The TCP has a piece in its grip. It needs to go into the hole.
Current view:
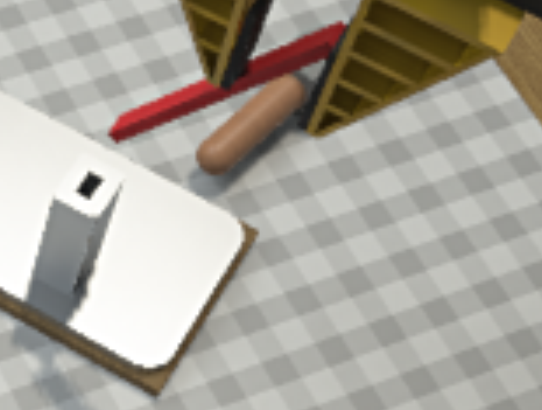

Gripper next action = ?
Tilt the piece's rear end 31° left and 7° to the far side, pivoting on its tip. Shift the piece 3 mm left and 1 mm to the far side. Then guide it straight in.
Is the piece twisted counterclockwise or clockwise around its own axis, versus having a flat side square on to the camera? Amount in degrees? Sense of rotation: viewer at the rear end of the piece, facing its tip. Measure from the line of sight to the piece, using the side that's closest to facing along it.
Unclear from this view: probably between 7° counterclockwise and 43° counterclockwise. I'd look again from closer, or from another side.
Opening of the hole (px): (89, 185)
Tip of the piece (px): (118, 129)
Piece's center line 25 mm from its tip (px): (185, 101)
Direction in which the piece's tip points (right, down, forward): [-0.49, 0.21, 0.85]
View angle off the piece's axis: 42°
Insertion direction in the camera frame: [-0.04, 0.52, 0.85]
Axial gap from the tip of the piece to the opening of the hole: 28 mm
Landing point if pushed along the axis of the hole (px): (98, 192)
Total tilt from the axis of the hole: 32°
